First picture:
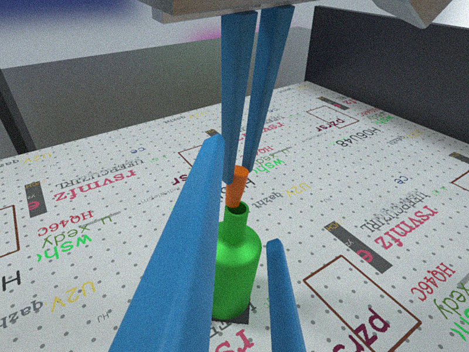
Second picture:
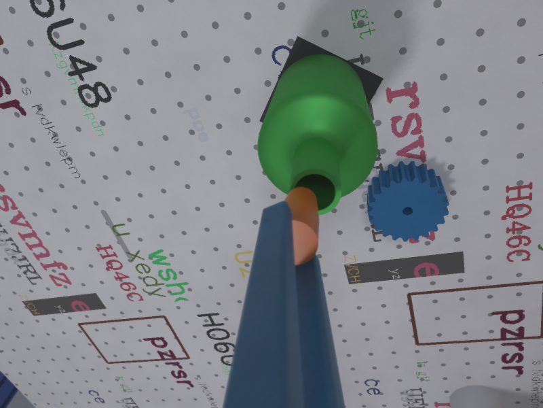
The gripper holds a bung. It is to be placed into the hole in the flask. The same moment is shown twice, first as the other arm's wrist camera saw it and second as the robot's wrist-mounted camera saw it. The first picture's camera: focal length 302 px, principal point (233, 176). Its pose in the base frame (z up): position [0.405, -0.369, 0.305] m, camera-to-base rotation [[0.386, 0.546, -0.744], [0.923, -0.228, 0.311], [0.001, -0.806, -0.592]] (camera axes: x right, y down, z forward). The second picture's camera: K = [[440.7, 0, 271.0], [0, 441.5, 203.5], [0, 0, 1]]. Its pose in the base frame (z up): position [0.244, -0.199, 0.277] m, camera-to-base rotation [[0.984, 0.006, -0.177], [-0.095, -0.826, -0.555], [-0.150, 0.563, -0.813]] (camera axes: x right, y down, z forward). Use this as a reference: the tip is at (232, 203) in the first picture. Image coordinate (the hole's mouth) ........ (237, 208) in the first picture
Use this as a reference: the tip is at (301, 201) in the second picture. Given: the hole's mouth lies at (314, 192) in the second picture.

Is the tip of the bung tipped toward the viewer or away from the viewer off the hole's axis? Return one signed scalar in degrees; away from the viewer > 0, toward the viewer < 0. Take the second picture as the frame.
4

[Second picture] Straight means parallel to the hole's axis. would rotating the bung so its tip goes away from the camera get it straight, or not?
no

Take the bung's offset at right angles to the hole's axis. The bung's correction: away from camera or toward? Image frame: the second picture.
Toward the camera.

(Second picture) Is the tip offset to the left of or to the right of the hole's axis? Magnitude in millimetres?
Left, 4.9 mm

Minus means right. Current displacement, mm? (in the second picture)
4.9 mm

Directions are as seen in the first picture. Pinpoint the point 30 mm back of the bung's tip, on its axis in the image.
(237, 174)

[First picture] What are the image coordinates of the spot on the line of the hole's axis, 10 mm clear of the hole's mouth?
(238, 199)

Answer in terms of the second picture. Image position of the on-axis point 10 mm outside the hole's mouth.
(314, 205)

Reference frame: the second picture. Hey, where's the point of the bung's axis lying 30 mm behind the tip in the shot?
(293, 238)

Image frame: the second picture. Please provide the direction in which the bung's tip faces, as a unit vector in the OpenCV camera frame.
[0.15, -0.42, 0.90]

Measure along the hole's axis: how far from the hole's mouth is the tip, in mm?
1.6 mm

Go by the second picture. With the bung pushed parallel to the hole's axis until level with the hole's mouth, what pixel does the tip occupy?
(301, 199)

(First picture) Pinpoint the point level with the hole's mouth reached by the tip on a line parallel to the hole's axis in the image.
(231, 204)

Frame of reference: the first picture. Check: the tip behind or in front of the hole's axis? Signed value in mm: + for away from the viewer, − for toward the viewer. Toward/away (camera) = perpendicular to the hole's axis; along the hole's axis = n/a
3.3

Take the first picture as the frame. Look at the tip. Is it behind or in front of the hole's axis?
Behind
